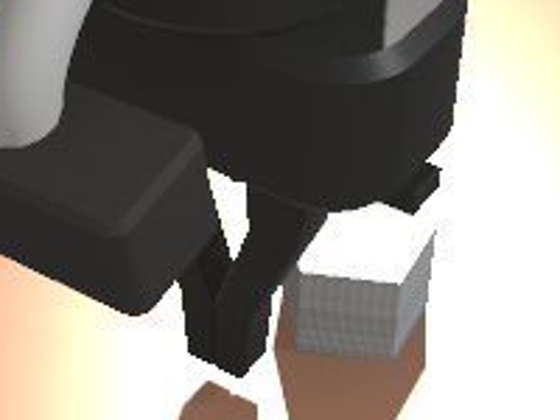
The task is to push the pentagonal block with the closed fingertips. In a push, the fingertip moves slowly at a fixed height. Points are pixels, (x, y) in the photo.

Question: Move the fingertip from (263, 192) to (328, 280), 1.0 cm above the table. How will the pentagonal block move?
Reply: It slides, and turns counterclockwise by about 25° (seen from above).
